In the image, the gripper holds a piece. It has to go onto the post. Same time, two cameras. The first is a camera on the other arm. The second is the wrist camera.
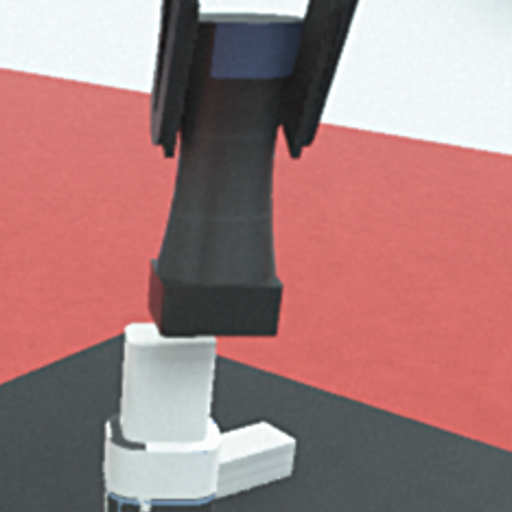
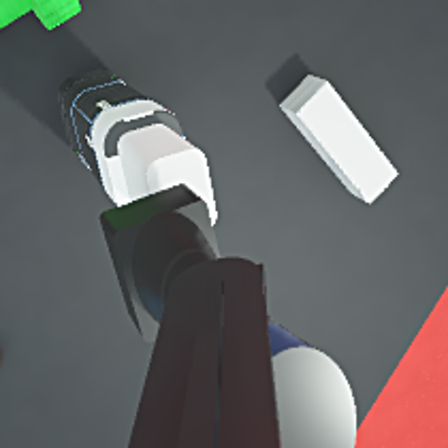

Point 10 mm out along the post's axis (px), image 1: (173, 298)
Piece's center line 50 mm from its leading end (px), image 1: (230, 111)
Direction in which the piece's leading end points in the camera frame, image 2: [-0.35, -0.29, 0.89]
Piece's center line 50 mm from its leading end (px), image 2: (245, 361)
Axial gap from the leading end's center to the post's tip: 8 mm
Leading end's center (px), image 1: (210, 321)
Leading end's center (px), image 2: (157, 250)
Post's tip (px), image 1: (170, 335)
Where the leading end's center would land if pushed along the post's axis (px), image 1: (207, 351)
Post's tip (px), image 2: (182, 196)
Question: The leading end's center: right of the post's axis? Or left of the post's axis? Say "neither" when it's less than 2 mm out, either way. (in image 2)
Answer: Left
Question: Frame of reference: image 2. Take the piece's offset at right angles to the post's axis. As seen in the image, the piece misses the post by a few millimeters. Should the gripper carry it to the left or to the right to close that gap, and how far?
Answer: To the right, 9 mm
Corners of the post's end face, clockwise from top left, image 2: (143, 163), (203, 145), (218, 226), (161, 245)
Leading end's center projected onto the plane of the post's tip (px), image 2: (147, 238)
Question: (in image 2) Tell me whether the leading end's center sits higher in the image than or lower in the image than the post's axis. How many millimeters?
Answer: Lower, 10 mm
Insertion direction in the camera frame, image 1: [-0.02, 0.89, 0.46]
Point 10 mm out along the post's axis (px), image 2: (196, 209)
